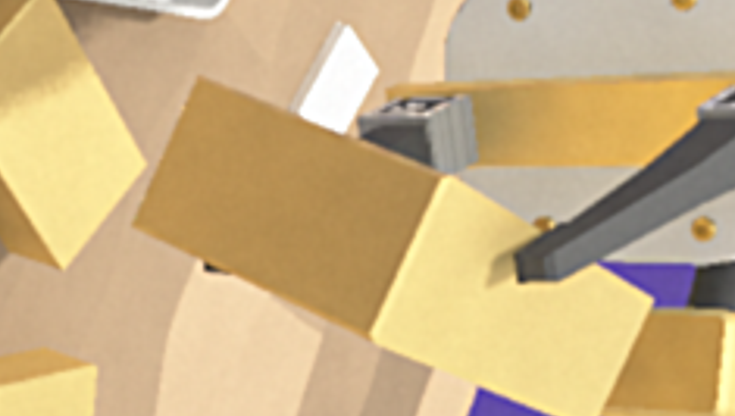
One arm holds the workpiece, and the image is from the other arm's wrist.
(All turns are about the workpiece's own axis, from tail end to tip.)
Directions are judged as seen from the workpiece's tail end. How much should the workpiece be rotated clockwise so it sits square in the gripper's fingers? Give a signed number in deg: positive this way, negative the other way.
19
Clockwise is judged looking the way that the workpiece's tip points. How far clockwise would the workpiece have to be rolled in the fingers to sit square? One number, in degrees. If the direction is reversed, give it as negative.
19
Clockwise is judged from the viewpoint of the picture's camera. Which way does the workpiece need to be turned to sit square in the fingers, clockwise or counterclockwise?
Counterclockwise
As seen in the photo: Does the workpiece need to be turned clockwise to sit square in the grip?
No
